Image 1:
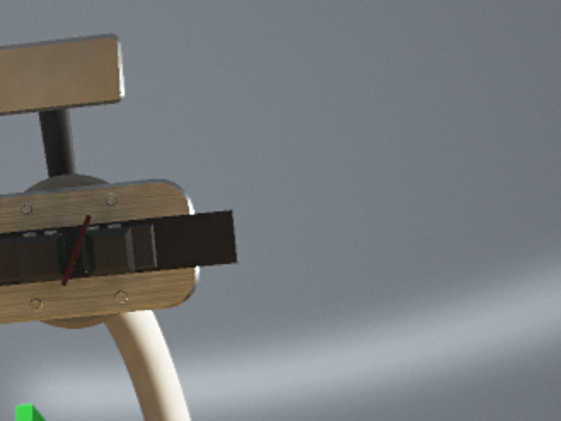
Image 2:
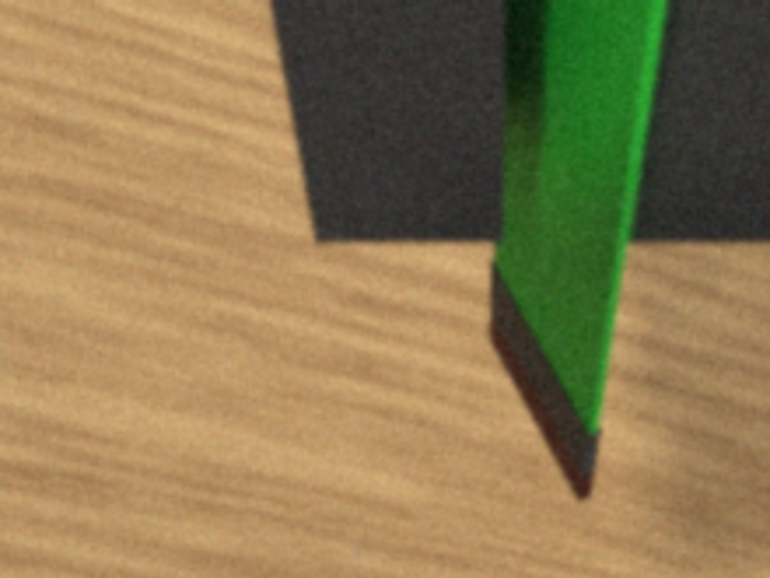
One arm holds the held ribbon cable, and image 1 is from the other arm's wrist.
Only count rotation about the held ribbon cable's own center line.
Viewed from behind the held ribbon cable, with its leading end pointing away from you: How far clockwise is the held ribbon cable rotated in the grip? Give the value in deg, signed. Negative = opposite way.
-26

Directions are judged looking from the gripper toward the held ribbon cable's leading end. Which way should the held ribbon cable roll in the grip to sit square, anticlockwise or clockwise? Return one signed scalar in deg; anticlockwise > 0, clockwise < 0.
-26

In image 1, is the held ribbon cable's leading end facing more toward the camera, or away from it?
Toward
